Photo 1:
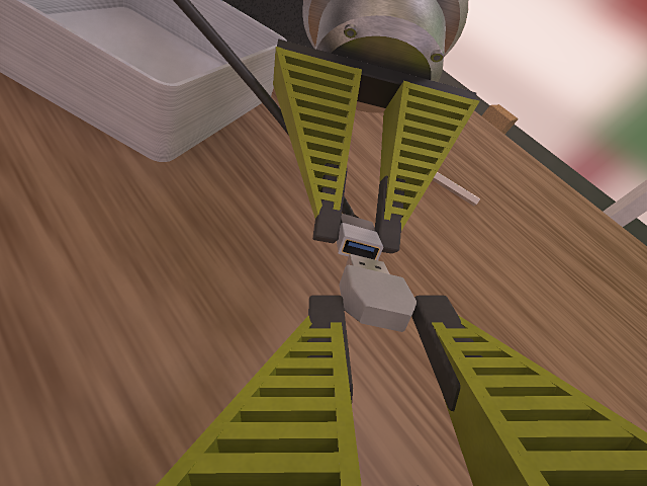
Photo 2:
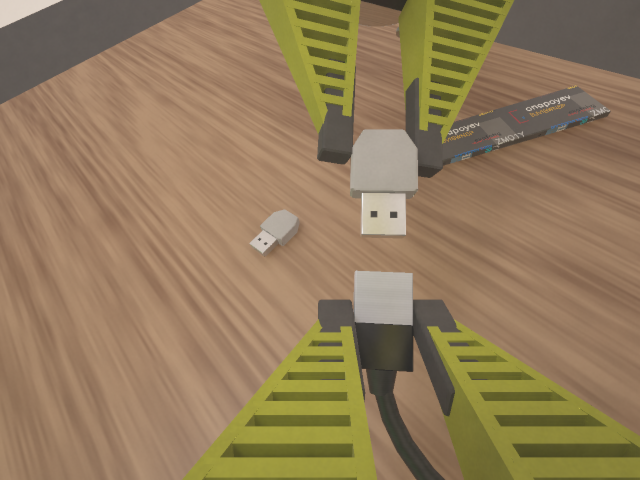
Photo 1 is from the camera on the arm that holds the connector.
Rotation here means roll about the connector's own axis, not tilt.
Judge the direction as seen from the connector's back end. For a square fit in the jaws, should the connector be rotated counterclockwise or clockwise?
Counterclockwise
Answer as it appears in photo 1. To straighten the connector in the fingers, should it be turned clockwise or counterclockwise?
Counterclockwise
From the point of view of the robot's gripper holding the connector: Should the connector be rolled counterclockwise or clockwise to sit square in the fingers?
Counterclockwise
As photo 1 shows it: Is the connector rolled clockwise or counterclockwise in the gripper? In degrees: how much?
Clockwise, 15°
